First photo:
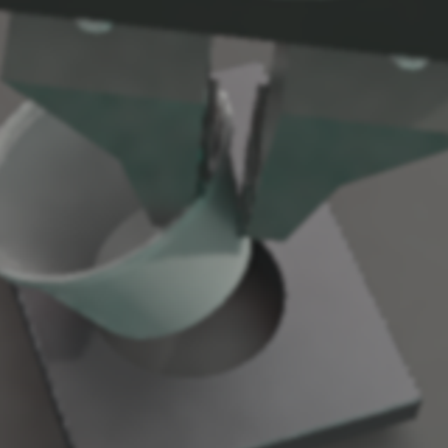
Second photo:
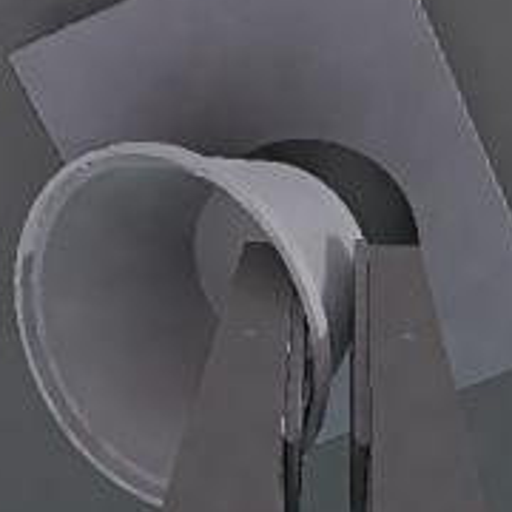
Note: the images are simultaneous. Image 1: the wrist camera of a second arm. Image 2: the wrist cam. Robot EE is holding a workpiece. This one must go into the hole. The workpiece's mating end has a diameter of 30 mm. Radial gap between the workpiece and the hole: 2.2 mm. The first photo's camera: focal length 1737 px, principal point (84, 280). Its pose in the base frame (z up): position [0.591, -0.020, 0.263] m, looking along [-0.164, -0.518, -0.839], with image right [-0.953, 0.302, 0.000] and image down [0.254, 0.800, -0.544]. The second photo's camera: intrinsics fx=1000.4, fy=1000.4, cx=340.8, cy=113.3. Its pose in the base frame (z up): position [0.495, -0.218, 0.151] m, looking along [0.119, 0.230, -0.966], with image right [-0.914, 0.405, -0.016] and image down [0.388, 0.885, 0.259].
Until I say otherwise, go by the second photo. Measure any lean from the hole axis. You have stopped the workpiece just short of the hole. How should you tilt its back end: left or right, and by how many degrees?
Right, 28°
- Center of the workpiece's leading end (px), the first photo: (167, 263)
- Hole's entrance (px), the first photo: (186, 291)
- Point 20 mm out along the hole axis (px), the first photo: (192, 224)
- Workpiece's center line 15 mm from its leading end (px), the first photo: (128, 210)
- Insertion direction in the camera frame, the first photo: [0.00, 0.54, 0.84]
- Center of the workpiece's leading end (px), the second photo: (277, 263)
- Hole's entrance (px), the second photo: (305, 248)
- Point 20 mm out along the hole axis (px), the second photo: (297, 307)
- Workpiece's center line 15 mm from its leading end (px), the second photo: (217, 298)
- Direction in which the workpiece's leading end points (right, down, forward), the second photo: [0.48, -0.17, 0.86]
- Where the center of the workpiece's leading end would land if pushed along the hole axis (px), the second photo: (281, 244)
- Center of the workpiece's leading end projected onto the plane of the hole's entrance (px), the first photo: (165, 286)
